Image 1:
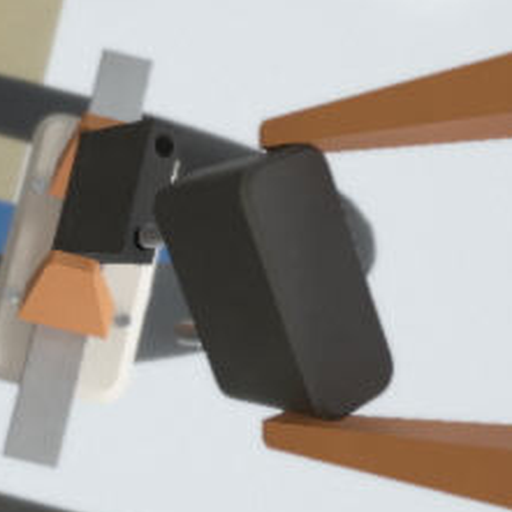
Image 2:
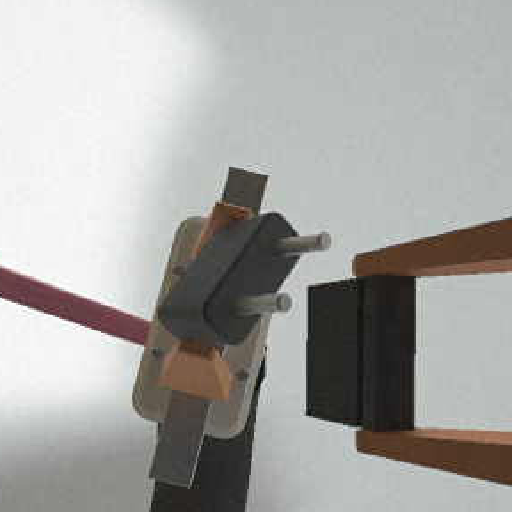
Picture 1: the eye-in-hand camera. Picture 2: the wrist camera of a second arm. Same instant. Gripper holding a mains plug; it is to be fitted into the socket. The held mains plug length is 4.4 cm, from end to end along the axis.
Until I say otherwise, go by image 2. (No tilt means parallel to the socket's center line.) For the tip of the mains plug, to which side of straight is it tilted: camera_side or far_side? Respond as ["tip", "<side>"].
["tip", "far_side"]
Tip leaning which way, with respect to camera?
Away from the camera.
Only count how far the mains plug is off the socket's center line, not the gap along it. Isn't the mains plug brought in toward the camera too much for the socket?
No
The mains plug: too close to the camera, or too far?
Too far
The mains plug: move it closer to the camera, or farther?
Closer
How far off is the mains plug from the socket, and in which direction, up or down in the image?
17.9 mm up
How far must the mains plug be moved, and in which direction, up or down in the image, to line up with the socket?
17.9 mm down
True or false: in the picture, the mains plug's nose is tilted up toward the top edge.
False
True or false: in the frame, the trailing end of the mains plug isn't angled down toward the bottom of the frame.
True
